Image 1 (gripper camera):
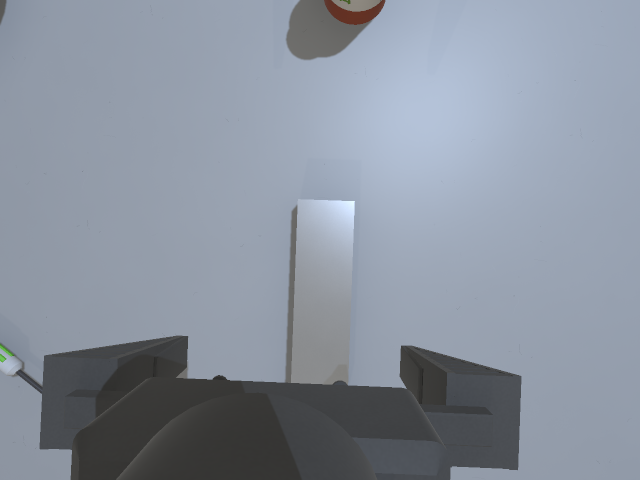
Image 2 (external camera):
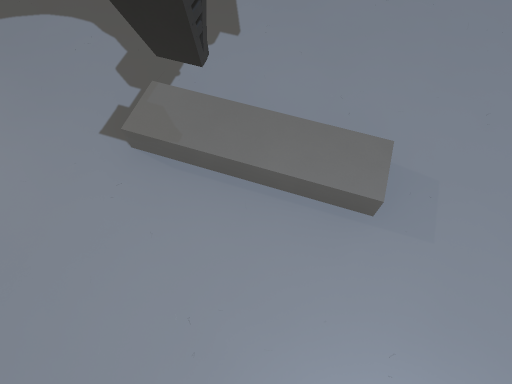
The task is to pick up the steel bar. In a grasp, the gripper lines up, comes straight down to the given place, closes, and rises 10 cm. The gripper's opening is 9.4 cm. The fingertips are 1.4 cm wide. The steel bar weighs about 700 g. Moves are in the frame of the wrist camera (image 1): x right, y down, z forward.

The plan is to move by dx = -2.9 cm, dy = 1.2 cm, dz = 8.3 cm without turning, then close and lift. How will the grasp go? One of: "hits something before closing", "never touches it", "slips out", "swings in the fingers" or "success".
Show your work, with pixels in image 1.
Open fingertips: (189, 331) and (329, 337)
Their height above the table: 1.3 cm
Way in: a finger hits the steel bar at (332, 329).
Answer: hits something before closing
